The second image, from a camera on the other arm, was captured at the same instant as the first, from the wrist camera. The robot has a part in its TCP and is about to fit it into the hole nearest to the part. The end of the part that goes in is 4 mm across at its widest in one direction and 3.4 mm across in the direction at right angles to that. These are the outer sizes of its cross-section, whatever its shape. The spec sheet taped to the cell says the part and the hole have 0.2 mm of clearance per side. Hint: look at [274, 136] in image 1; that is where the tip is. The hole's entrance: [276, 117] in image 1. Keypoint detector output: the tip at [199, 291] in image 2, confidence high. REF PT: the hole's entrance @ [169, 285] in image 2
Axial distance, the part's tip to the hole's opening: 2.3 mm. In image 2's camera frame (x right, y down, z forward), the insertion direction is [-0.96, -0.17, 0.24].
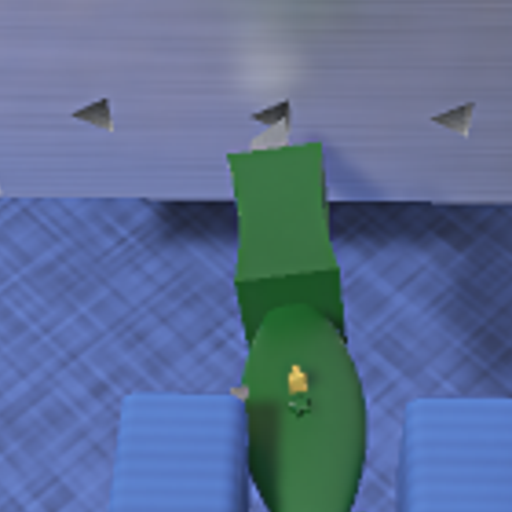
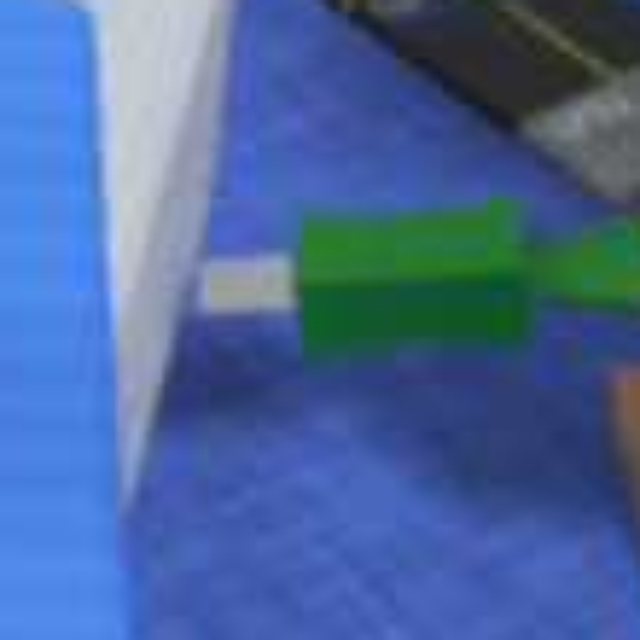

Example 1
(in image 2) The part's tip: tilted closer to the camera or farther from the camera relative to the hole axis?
farther
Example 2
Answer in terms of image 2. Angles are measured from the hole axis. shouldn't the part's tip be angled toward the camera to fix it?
yes
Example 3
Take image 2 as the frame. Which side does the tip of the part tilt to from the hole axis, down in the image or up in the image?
down
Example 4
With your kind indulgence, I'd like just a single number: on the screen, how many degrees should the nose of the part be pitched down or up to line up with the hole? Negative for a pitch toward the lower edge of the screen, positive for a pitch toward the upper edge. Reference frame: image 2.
+14°
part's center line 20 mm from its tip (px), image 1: [289, 283]
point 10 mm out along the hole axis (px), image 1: [272, 203]
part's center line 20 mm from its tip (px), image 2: [474, 273]
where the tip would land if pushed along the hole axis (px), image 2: [169, 285]
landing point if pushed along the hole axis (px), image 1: [275, 117]
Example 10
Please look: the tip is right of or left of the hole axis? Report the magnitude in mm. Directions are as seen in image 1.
0.0 mm
